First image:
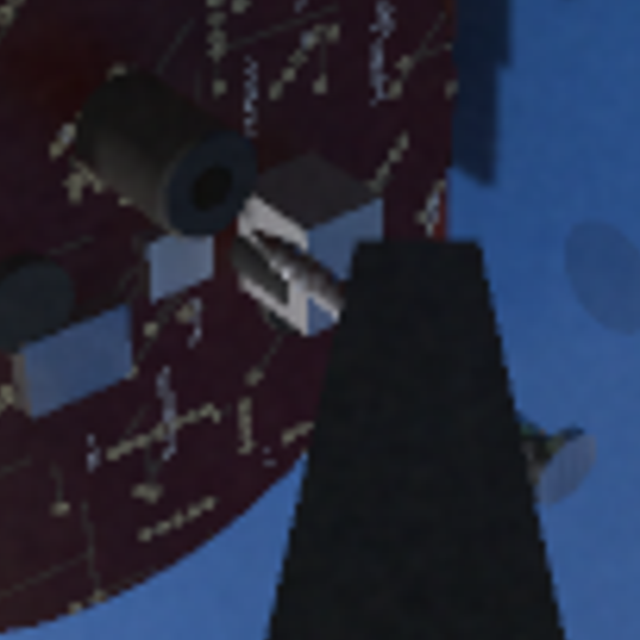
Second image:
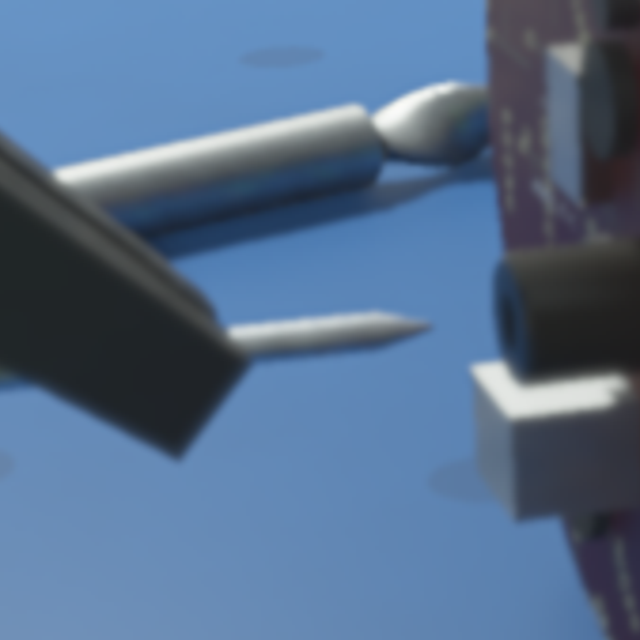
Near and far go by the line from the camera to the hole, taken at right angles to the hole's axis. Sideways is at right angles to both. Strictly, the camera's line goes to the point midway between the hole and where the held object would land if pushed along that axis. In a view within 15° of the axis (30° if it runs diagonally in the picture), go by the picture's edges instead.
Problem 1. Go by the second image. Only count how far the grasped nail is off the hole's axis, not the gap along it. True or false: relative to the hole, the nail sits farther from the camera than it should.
True
